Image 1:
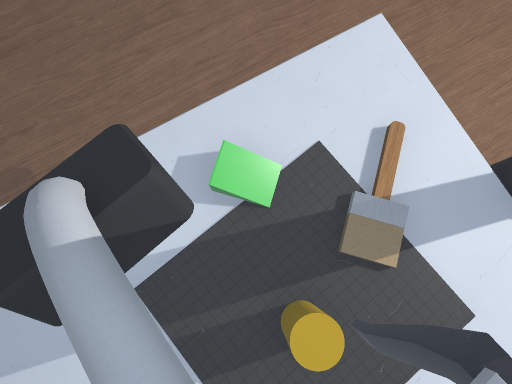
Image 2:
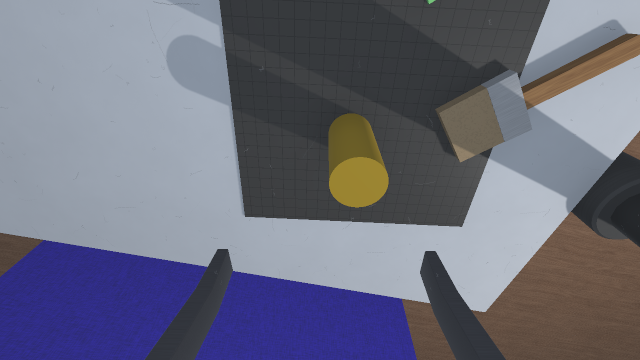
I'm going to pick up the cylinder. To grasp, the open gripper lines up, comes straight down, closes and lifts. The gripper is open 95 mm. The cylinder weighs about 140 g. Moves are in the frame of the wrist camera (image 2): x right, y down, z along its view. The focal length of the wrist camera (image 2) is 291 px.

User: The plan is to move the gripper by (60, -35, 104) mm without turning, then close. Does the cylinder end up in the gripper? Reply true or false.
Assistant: false

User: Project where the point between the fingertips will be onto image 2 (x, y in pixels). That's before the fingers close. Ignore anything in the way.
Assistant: (393, 186)

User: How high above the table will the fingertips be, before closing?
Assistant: 76 mm
